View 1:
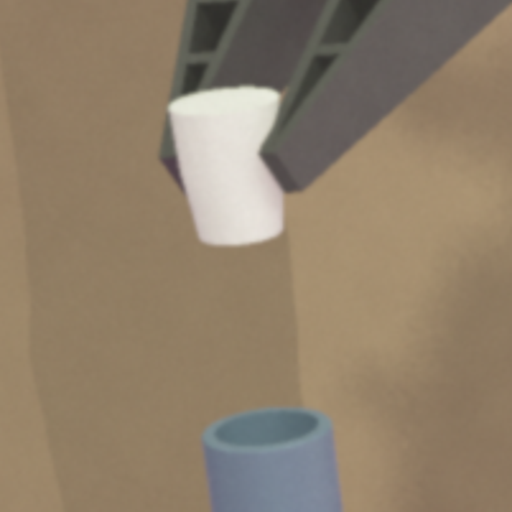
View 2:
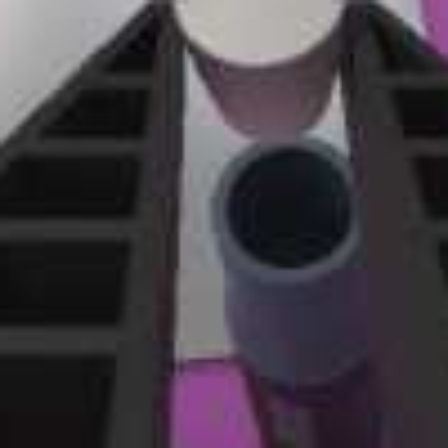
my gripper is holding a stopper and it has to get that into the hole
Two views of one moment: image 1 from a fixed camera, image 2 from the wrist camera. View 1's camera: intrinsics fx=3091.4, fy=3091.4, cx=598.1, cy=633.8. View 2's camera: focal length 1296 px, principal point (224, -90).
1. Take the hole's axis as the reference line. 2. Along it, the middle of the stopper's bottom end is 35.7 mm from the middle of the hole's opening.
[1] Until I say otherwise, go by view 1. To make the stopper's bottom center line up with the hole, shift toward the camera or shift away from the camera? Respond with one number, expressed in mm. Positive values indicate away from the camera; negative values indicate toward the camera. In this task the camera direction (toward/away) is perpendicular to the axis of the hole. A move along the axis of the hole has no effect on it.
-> 0.0
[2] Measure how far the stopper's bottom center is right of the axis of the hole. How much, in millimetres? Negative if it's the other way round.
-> 0.0
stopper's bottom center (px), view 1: (241, 232)
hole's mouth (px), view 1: (266, 428)
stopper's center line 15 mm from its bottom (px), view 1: (229, 147)
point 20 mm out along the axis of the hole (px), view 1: (252, 319)
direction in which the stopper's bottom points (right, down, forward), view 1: [0.08, 0.92, 0.39]
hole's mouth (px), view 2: (289, 206)
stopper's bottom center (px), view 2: (273, 89)
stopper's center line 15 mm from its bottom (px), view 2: (264, 27)
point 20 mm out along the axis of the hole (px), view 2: (281, 146)
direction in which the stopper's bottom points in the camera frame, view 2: [0.10, 0.58, 0.81]
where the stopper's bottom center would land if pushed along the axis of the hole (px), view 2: (289, 206)
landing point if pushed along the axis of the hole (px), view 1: (266, 428)
